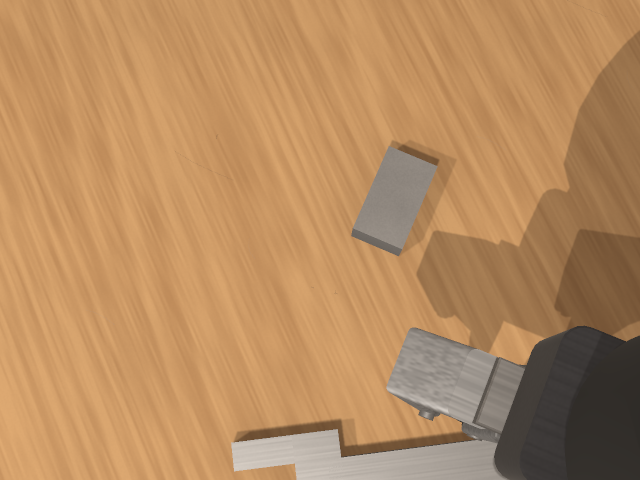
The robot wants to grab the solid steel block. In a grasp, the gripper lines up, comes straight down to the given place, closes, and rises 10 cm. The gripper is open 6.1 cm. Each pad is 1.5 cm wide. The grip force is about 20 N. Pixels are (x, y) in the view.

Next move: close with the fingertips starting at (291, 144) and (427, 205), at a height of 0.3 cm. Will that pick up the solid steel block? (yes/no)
yes
